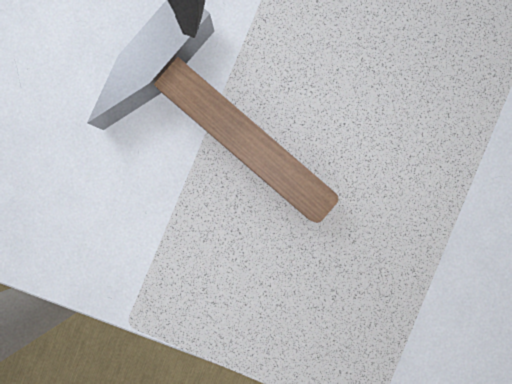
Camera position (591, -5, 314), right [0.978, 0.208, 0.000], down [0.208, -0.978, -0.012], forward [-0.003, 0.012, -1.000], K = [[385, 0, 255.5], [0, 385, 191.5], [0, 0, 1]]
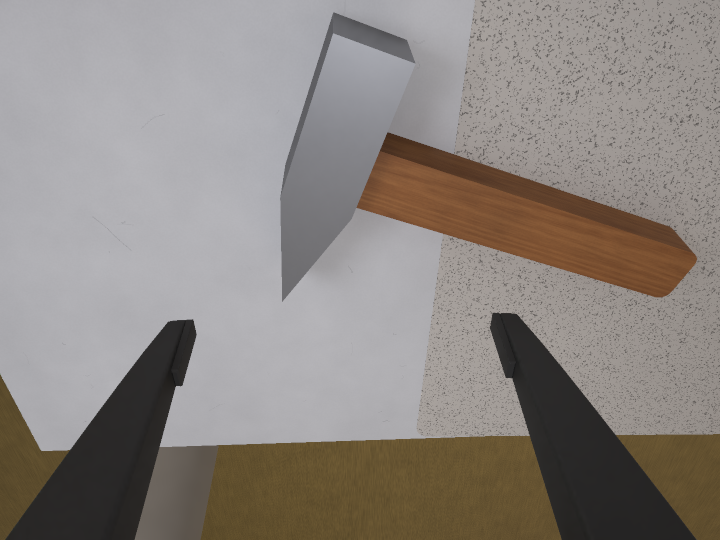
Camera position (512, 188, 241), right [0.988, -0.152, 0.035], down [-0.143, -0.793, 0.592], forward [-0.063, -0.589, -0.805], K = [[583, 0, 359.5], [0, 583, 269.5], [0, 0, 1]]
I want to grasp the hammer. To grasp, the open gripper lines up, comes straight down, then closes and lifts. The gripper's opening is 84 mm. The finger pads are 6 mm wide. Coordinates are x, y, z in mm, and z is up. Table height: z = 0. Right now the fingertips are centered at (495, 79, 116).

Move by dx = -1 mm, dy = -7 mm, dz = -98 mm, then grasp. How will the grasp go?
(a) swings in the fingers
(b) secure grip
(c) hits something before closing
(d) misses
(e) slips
c

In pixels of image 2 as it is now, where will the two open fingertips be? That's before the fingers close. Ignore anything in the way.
(242, 184) and (438, 181)

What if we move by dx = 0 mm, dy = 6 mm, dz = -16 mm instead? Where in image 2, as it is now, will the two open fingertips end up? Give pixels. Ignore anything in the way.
(199, 275) and (478, 270)
